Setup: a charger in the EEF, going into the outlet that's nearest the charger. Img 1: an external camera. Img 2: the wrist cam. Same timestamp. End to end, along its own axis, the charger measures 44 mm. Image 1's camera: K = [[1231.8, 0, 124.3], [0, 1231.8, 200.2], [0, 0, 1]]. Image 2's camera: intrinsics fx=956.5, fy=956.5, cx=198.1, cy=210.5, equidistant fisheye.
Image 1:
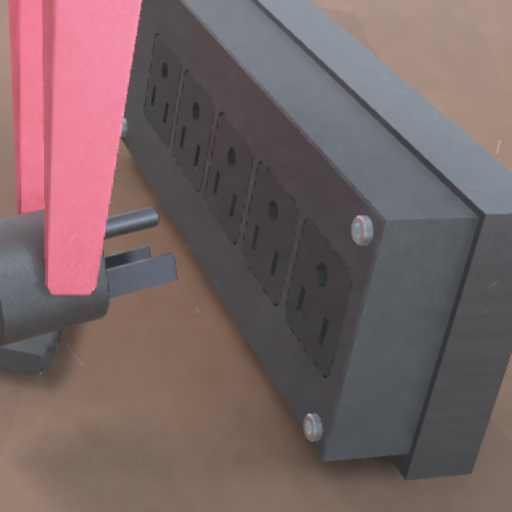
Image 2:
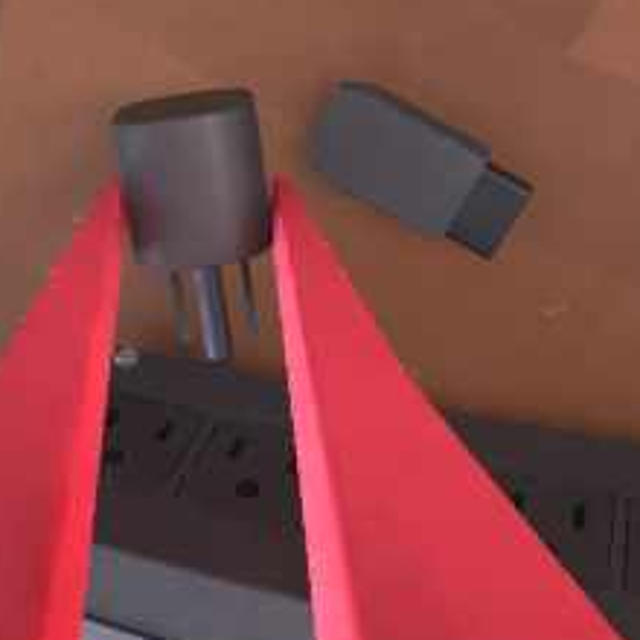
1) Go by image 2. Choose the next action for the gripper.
Tilt the charger's rear end 7° right and 10° towards the camera, pivoting on its leading end. Twist it 22° clockwise, as seen from its rear end. Shift the charger 7.0 mm right. Then slide it straight in.
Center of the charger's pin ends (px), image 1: x=159, y=240
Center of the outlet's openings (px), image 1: x=268, y=232
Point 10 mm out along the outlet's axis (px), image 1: x=230, y=233
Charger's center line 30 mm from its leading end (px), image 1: x=39, y=271
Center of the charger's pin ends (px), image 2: x=220, y=343
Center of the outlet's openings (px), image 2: x=258, y=470
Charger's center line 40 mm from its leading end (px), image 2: x=186, y=128
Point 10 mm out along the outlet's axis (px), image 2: x=258, y=431
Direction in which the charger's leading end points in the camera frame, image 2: [0.15, 0.95, 0.25]
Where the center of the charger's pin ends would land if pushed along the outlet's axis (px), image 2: x=223, y=470
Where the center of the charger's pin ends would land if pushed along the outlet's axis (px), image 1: x=280, y=237
